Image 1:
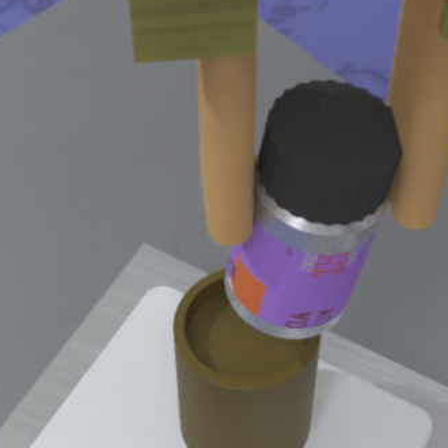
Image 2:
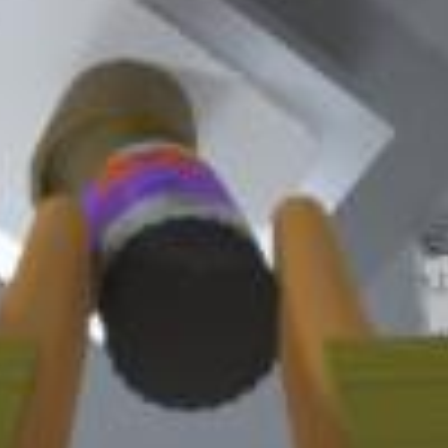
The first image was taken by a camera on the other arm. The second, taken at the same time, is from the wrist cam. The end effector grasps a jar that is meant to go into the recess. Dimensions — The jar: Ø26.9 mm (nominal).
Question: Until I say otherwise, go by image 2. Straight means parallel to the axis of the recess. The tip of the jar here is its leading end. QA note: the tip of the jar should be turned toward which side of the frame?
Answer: Right

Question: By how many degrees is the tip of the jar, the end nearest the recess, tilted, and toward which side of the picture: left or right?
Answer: 8° to the left

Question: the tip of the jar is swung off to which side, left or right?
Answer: left

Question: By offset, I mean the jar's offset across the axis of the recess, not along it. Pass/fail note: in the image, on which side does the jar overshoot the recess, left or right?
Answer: Right

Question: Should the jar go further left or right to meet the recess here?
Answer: left
